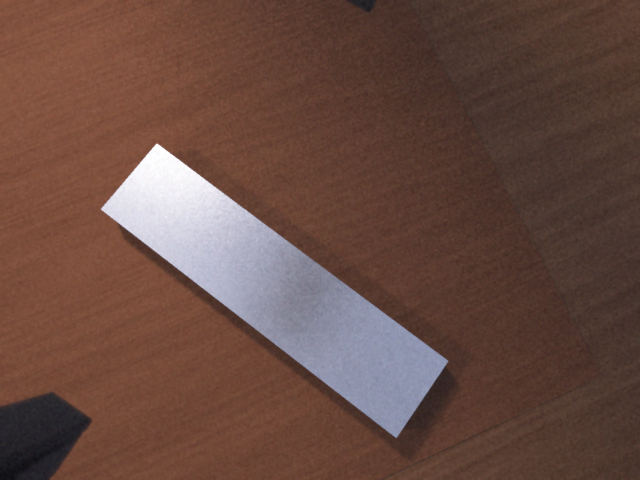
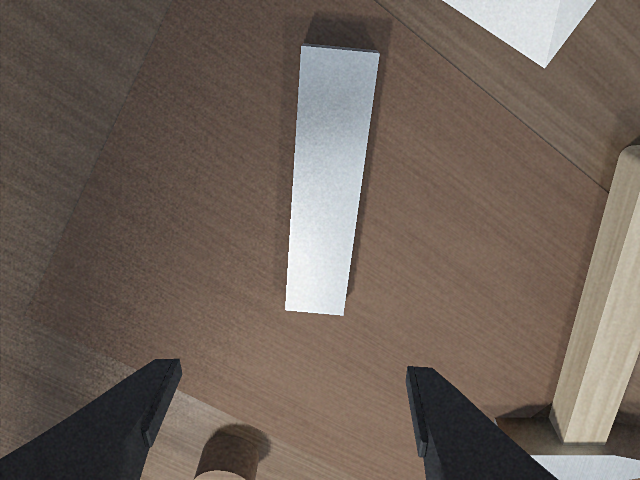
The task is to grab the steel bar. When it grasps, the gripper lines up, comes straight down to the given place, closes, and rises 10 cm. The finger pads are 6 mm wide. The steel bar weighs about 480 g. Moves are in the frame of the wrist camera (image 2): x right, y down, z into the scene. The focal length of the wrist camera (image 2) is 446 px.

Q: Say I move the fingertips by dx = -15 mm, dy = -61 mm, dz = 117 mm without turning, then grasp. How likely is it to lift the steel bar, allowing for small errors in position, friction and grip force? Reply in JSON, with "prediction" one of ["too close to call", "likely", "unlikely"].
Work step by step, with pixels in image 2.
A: Open fingertips: (221, 187) and (333, 190)
Their height above the table: 1 mm
Way in: a finger hits the steel bar at (336, 193).
Answer: {"prediction": "unlikely"}
